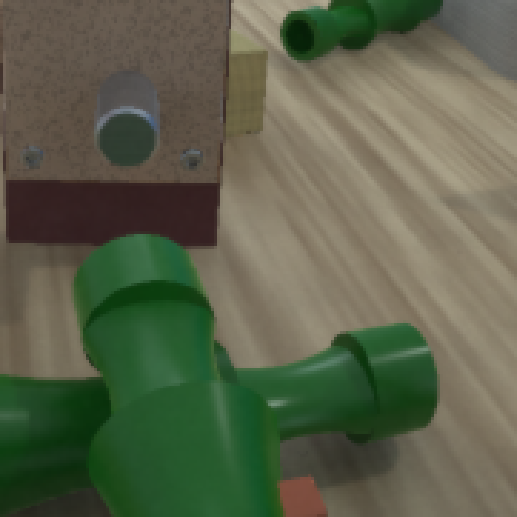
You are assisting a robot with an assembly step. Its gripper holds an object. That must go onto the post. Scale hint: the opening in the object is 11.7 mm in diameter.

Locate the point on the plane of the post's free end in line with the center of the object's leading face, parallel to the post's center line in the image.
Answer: (133, 173)
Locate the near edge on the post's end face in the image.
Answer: (127, 112)
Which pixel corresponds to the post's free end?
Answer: (127, 139)
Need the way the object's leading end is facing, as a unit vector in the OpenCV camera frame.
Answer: [-0.17, -0.44, 0.88]
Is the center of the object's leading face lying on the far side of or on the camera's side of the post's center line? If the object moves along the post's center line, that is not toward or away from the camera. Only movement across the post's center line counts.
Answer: far side
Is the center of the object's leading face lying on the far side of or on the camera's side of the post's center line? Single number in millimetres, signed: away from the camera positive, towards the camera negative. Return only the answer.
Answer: +6
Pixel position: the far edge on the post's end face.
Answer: (127, 166)
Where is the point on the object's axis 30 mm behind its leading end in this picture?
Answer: (182, 445)
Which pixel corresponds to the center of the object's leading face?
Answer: (134, 285)
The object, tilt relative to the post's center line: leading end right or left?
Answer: left
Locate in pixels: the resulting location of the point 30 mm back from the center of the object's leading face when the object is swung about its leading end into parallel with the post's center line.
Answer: (136, 432)
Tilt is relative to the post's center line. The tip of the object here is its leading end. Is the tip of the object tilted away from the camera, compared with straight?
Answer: No
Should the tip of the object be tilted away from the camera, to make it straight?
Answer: Yes
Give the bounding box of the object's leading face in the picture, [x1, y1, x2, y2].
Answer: [72, 233, 196, 334]
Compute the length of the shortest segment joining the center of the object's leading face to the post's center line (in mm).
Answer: 6 mm
